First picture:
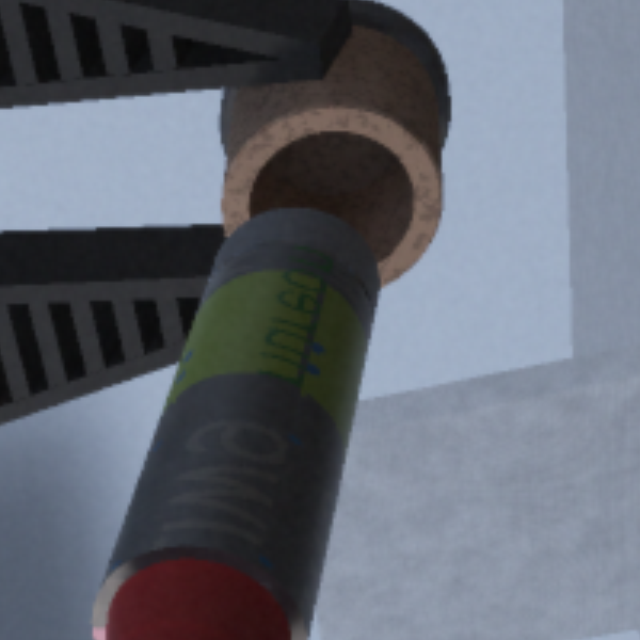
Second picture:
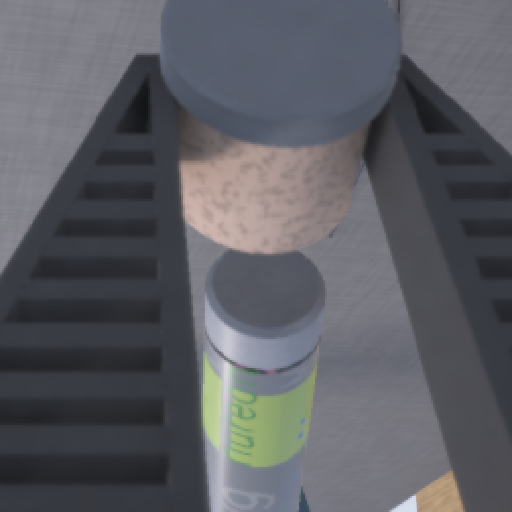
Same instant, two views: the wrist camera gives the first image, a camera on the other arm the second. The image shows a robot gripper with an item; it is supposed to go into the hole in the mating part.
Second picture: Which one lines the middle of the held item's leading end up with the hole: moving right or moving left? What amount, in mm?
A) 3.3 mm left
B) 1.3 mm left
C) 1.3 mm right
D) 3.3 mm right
A
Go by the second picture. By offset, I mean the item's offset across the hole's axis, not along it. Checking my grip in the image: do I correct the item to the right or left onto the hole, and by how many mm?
Left, 3.3 mm
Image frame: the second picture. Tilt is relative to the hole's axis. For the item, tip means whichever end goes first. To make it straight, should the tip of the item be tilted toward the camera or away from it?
The tip should be tilted 5° toward the camera.
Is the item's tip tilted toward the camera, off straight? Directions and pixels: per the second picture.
No.
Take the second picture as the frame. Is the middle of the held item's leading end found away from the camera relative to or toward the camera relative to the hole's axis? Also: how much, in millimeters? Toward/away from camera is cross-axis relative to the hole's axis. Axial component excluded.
Toward, 2.2 mm
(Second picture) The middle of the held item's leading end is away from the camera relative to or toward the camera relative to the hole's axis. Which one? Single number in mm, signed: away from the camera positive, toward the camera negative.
-2.2
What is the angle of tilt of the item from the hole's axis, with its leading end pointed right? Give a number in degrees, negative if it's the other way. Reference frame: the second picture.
-4
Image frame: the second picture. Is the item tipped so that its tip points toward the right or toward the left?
Its tip points toward the left.
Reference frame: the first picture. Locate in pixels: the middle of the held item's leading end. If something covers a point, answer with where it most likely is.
[296, 279]
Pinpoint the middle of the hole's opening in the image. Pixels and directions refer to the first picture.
[330, 206]
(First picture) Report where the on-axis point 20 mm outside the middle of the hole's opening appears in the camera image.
[328, 292]
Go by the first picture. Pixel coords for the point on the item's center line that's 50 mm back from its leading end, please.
[222, 546]
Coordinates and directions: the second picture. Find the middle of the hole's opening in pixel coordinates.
[258, 177]
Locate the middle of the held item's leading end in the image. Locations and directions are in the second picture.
[265, 283]
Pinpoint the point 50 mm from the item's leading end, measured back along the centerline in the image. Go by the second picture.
[252, 465]
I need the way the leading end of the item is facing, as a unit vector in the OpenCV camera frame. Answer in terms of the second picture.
[-0.04, -0.75, -0.66]
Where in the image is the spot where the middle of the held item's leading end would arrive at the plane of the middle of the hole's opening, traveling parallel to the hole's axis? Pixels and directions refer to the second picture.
[281, 194]
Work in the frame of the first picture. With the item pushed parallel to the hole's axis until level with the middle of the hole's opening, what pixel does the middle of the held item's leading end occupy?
[301, 188]
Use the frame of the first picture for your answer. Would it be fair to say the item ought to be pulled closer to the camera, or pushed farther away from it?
pushed
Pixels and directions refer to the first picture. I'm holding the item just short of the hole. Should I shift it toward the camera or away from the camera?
I should shift it away from the camera.
